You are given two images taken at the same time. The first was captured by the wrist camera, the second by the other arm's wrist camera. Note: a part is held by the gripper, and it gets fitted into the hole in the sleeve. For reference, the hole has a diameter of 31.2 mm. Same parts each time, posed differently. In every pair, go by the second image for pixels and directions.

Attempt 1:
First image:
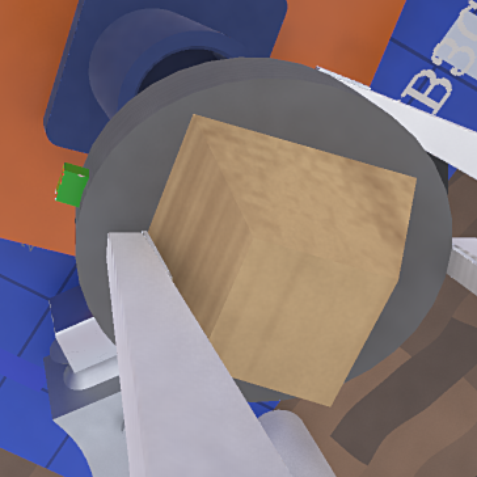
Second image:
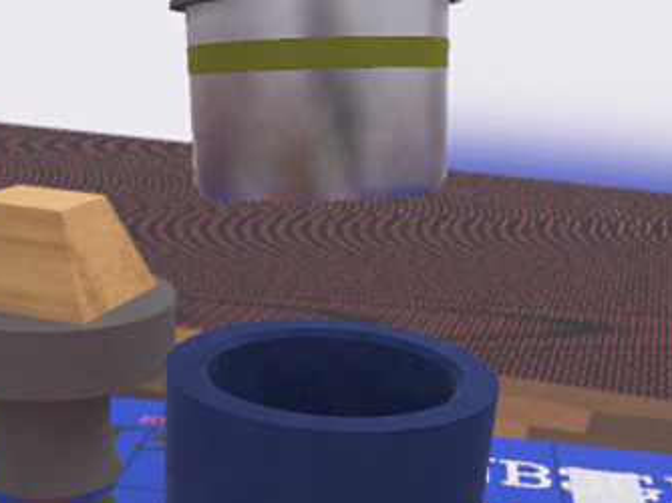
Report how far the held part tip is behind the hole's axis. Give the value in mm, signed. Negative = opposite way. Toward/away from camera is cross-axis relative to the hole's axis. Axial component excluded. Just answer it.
5.2
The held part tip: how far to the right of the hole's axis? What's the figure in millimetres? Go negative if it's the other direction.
-2.9
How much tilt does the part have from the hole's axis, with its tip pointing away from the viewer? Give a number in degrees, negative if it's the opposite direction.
-6
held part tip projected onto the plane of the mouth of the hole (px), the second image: [310, 352]

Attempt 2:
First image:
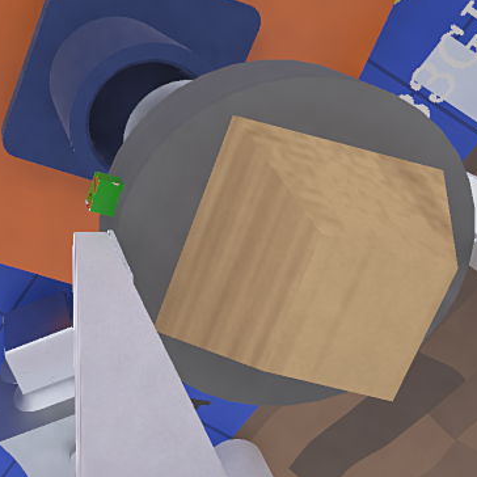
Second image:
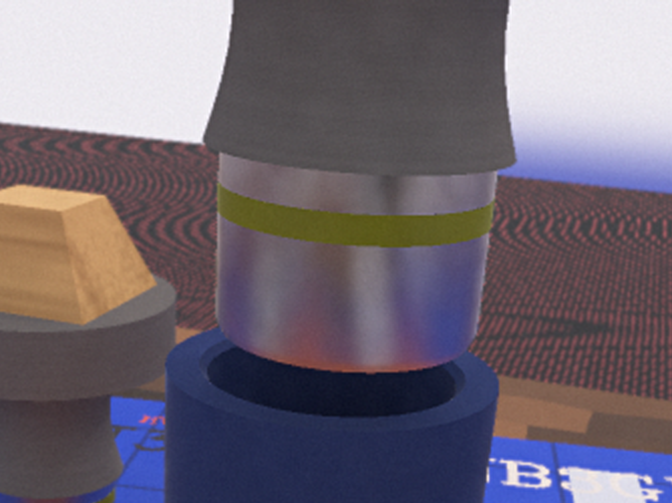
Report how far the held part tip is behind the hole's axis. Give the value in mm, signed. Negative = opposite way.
-6.9
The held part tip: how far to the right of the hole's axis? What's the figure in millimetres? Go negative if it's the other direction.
1.2
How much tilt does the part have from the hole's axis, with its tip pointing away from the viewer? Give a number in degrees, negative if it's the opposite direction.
0
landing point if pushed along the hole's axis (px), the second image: [340, 387]

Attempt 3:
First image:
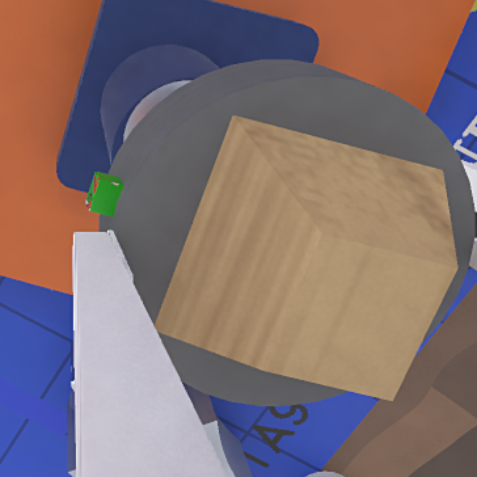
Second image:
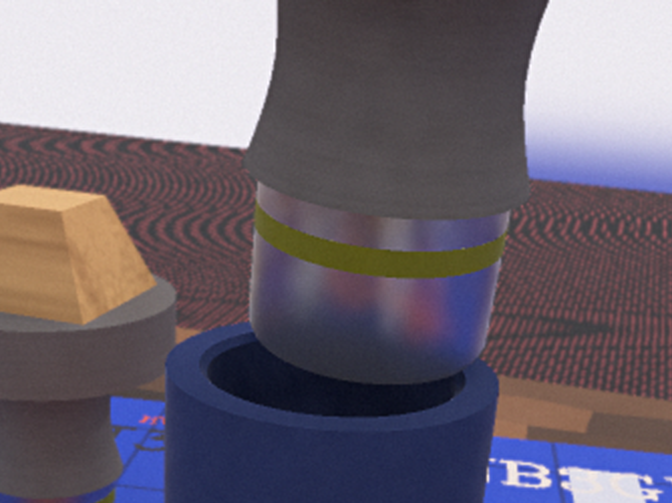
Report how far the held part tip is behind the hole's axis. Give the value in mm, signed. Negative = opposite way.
5.6
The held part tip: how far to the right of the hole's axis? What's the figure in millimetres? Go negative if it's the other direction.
3.9
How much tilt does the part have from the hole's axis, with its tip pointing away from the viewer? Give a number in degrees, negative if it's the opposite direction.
6
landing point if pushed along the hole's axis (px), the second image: [363, 355]

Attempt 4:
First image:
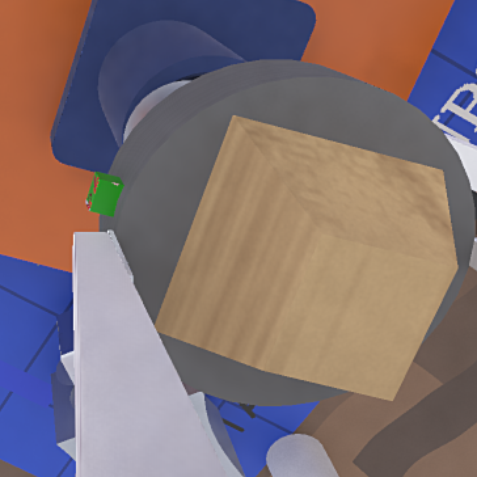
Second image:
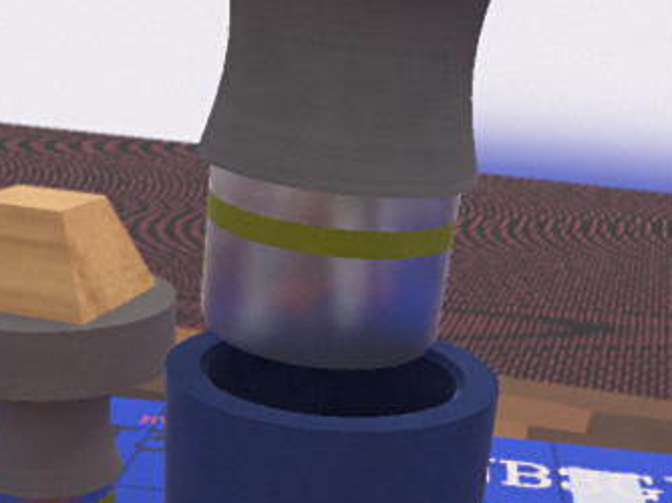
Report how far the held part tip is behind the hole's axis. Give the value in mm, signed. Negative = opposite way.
5.8
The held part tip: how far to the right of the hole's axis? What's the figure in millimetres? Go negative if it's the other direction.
-2.1
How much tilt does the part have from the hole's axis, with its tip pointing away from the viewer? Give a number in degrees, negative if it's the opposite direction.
2
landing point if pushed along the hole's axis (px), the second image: [316, 351]
